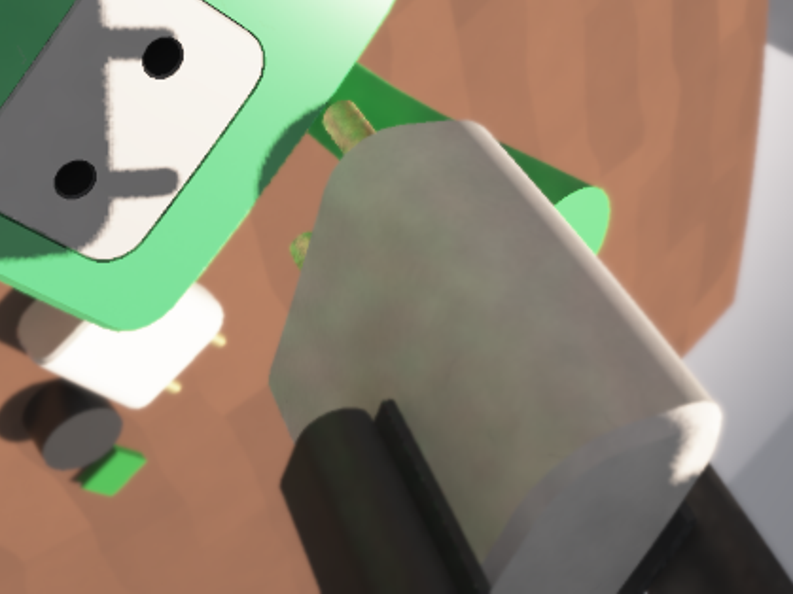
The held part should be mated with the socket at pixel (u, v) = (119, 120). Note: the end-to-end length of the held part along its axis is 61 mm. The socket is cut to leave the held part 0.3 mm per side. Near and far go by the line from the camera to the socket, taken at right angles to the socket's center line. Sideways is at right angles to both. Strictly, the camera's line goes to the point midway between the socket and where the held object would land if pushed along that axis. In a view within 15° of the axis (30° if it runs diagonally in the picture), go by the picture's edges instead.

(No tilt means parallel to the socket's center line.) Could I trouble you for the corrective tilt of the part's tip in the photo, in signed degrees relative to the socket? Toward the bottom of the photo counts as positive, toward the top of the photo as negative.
+9.7°
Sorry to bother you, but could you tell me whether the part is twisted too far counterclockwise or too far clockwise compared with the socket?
Counterclockwise
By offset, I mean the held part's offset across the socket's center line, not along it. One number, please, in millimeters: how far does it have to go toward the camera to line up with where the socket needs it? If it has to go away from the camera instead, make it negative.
+17.0 mm
